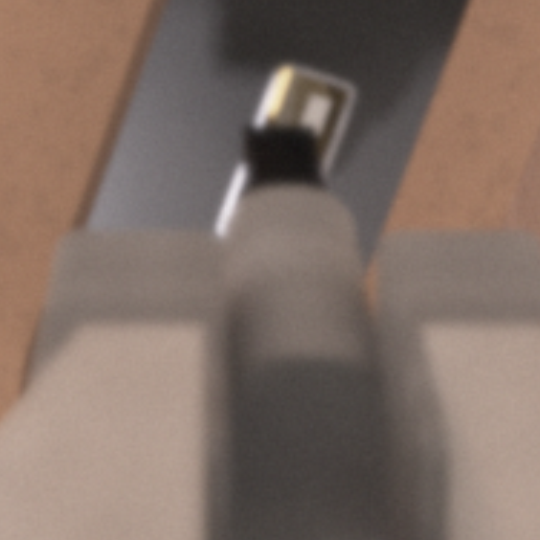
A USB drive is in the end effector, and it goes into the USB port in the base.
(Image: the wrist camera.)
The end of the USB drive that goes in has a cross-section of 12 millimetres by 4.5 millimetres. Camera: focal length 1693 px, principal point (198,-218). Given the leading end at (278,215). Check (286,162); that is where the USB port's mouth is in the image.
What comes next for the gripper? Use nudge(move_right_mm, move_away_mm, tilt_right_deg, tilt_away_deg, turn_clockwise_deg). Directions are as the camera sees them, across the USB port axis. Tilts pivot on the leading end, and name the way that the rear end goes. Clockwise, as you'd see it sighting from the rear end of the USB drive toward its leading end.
nudge(1.1, 0.8, 1, -2, 19)
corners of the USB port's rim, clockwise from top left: (282,66), (351,89), (290,255), (221,233)
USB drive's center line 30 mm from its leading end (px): (306,499)
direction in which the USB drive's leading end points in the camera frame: [0.00, -0.17, 0.99]
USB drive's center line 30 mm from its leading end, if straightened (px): (319,478)
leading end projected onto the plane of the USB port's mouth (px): (268,153)
